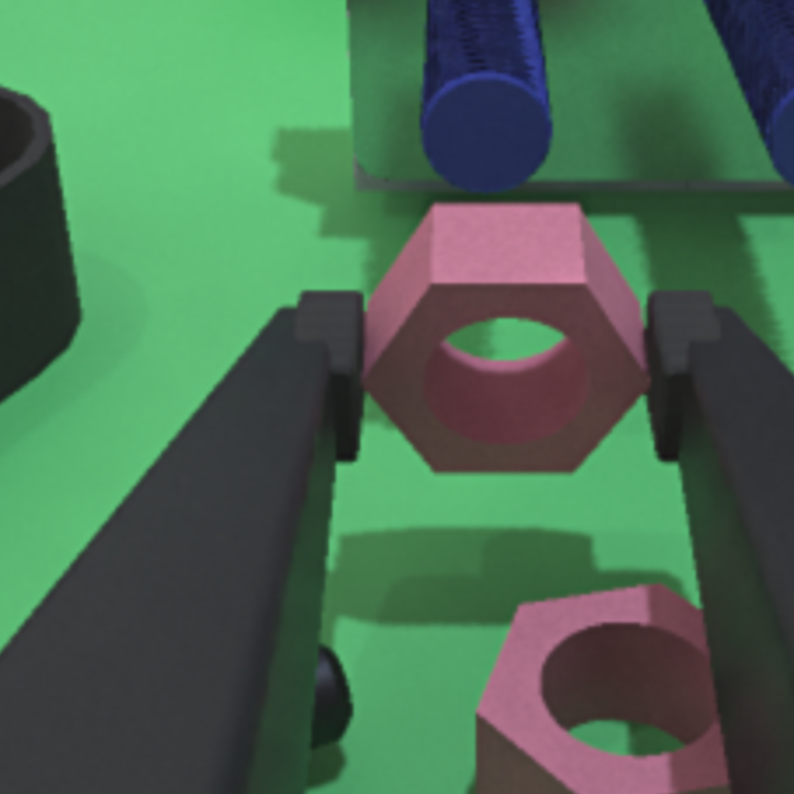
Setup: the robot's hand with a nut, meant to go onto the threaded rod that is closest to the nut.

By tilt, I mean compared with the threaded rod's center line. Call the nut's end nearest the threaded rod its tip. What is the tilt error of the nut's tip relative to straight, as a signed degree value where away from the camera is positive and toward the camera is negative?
-7°
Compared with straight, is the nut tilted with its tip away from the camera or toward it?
It's tilted with its tip toward the camera.
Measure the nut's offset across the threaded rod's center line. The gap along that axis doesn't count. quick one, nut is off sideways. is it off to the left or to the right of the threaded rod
to the right
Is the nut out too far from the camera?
Yes
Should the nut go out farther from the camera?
No
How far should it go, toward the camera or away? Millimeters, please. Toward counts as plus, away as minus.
+10 mm
